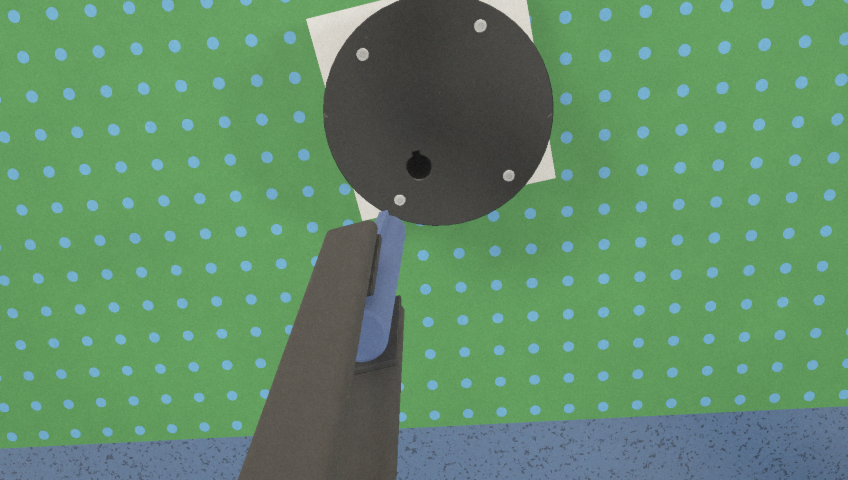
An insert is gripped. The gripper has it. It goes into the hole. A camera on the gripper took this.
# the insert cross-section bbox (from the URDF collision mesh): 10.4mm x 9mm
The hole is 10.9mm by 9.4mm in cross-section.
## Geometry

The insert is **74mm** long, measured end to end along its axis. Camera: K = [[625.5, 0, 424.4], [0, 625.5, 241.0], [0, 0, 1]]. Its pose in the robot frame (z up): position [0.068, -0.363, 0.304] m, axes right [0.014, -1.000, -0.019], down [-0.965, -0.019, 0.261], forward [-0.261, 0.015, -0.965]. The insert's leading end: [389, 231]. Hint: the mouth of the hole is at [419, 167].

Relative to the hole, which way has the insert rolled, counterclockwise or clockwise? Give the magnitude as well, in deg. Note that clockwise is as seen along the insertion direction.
Counterclockwise, 2°
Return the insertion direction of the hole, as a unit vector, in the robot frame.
[0.08, 0.02, -1.00]
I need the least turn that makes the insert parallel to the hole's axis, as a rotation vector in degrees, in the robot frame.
[1, -6, 0]
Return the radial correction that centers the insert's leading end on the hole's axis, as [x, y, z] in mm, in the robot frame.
[0.9, -7.5, -0.1]
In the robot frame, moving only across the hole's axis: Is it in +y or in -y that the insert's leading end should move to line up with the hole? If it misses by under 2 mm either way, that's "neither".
-y
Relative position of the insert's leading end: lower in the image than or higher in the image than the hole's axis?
Lower
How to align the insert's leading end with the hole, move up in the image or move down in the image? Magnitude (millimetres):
Up, 0.8 mm
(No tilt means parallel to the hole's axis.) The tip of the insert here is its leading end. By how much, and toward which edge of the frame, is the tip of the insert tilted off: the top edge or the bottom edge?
6° toward the bottom edge
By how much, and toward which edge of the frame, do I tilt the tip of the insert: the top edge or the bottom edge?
6° toward the top edge
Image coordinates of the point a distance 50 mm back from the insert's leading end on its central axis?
[373, 288]
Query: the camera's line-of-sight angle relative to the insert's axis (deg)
13°
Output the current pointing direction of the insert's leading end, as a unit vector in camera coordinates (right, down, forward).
[0.01, -0.24, 0.97]
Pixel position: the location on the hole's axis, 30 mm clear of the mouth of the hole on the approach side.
[418, 188]
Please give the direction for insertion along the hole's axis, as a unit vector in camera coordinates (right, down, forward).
[0.00, -0.34, 0.94]
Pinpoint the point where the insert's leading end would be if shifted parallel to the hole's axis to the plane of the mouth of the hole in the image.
[399, 169]
